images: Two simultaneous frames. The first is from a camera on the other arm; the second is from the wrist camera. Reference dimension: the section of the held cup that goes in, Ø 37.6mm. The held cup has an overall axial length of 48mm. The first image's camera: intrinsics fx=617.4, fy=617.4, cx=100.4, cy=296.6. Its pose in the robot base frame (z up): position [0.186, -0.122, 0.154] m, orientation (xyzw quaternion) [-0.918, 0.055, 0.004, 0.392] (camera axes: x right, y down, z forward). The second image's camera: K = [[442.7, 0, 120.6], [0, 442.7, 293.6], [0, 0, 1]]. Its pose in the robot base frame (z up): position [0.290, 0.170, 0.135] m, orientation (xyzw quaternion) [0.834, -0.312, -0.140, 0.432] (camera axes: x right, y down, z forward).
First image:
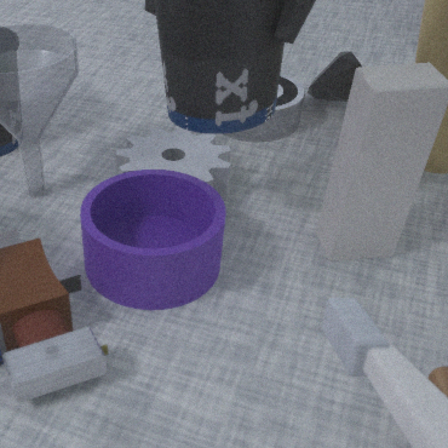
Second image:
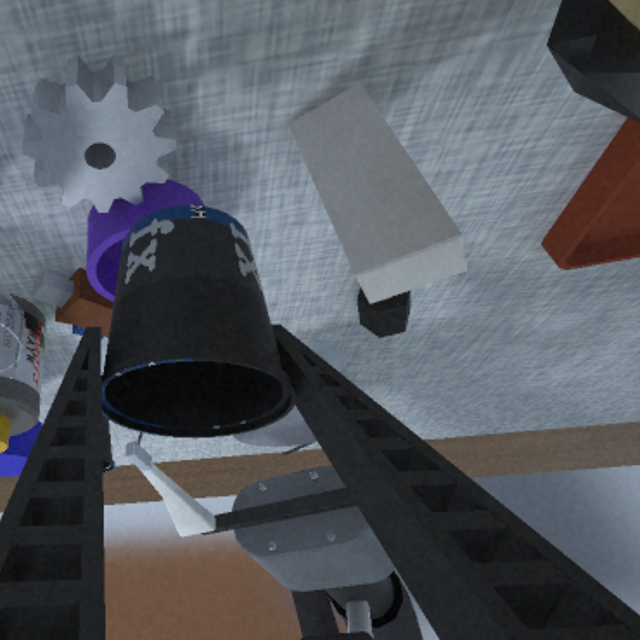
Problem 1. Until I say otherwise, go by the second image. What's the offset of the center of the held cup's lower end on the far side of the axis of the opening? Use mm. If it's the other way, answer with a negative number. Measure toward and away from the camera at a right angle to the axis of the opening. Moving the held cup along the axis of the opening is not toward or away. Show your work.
The second image: leading end at (184, 252), opening at (151, 270)
The first image: leading end at (220, 109), opening at (152, 208)
Let g be the gap along the axis, d the offset away from the second image's camera, and s the offset to the right in the second image
s ≈ 12.0 mm
In the second image it looks -4.5 mm out along the axis: 0.78 g + 0.62 d - 0.03 s = -4.5
In the first image it looks 35.1 mm out along the axis: 0.81 g - 0.55 d - 0.21 s = 35.1
Solving: g = 22.6 mm, d = -35.1 mm
So: -35.1
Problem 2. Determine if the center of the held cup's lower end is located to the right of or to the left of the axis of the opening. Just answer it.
right
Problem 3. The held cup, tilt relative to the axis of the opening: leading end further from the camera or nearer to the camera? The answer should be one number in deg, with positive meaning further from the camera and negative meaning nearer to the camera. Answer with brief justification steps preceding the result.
If it were straight, the held cup would be seen about 50° from end-on
It's seen about 49° from end-on
Its rear end leans 50 - 49 = 1° nearer to the camera, so its leading end points further from the camera
So: 1
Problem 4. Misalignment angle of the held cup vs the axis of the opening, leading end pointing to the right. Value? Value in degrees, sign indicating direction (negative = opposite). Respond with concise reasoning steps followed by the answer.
Leading end at (184, 252)
30 mm back along its center line: (188, 339)
If it were straight, that would be at (198, 339)
The difference has a component of 10.0 px to the left
At about 3.9 px/mm, that's 10.0 / 3.9 = 2.6 mm
Its rear end leans asin(2.6 / 30) = 5° that way, so its leading end points to the right
So: 5
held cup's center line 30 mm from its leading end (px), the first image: (221, 21)
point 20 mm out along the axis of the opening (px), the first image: (152, 159)
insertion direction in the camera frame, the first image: [0.05, 0.72, 0.69]
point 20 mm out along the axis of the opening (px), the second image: (155, 313)
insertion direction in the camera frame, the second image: [-0.04, -0.81, 0.59]
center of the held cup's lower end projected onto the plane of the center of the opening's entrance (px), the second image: (176, 200)
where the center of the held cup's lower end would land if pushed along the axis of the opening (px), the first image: (215, 164)
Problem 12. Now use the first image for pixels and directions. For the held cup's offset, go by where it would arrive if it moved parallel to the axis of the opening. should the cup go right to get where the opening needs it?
no
